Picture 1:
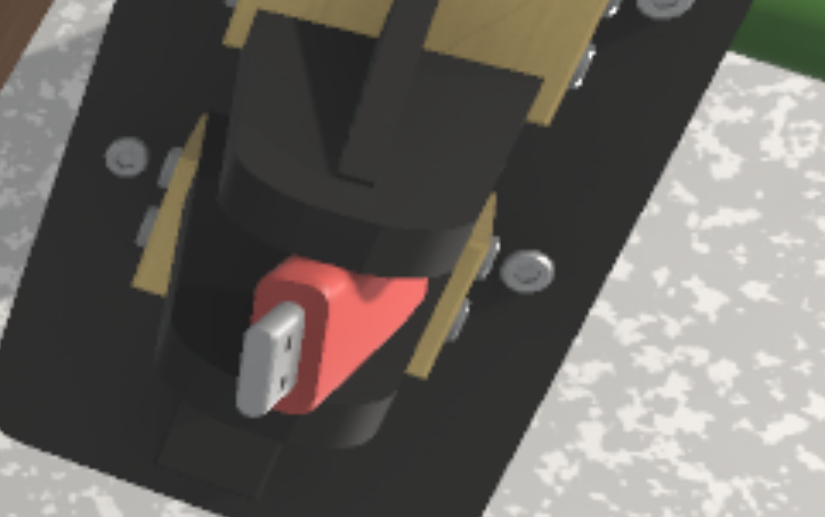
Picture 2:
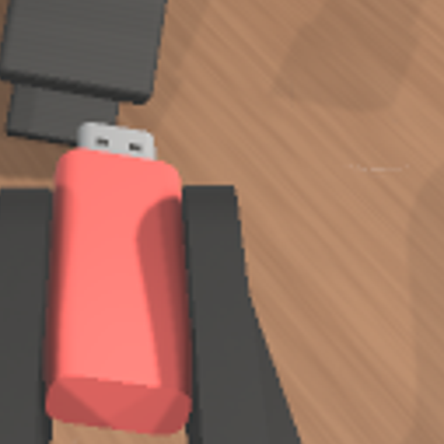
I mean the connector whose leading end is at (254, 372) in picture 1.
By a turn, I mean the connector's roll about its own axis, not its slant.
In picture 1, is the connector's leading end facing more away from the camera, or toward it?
Toward

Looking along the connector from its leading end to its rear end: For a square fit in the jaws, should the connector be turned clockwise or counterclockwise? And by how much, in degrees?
12° clockwise

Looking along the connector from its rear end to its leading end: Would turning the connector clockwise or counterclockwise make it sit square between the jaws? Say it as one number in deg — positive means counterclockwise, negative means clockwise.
12
